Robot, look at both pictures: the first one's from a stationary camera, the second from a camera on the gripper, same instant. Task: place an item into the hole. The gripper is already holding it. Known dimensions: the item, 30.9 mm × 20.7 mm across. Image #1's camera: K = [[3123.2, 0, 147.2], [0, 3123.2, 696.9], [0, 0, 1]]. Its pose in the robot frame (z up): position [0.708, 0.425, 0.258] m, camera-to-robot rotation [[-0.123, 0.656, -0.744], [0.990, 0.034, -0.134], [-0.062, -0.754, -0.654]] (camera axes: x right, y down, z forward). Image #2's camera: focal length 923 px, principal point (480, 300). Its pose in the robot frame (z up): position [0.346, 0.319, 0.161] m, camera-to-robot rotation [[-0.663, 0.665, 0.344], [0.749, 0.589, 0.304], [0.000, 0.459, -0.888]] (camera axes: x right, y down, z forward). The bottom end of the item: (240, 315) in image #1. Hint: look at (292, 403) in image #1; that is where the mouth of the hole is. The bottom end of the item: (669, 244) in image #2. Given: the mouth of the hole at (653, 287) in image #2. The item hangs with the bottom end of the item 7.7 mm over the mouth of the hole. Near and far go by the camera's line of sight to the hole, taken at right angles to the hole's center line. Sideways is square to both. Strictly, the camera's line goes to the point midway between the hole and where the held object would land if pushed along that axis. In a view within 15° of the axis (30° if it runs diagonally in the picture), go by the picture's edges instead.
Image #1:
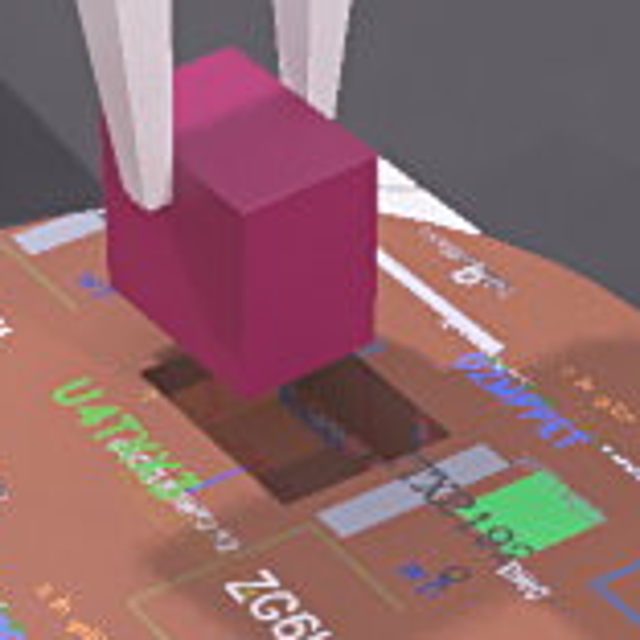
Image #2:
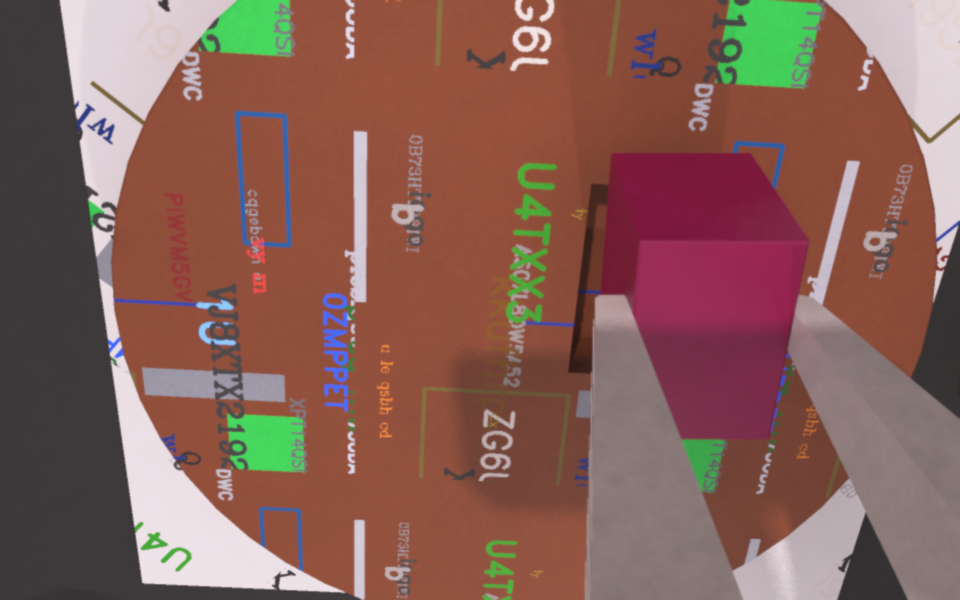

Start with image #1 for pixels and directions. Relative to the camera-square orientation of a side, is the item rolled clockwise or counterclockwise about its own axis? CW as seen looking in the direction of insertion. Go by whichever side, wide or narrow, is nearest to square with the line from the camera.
Counterclockwise
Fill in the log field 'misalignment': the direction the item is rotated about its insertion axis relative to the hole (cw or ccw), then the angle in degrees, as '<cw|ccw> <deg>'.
ccw 4
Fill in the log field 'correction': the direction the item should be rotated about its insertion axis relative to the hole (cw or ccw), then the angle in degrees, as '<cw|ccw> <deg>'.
cw 4
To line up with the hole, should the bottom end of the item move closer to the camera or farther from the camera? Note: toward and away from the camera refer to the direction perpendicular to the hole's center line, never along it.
Closer
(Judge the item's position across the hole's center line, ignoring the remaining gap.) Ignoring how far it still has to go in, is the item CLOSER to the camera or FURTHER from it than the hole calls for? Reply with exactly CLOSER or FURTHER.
FURTHER
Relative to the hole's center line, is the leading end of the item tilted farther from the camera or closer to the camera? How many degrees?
Farther, 3°
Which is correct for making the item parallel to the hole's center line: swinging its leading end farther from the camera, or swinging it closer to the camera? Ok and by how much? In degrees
Closer, 3°
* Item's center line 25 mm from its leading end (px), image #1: (238, 154)
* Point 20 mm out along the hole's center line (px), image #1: (287, 273)
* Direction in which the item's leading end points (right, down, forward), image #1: [0.03, 0.72, 0.69]
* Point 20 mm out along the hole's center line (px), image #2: (675, 346)
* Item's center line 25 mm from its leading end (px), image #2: (702, 330)
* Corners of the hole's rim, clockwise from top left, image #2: (591, 183), (748, 192), (709, 380), (567, 372)
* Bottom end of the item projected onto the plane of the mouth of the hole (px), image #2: (661, 225)
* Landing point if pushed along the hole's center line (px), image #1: (242, 363)
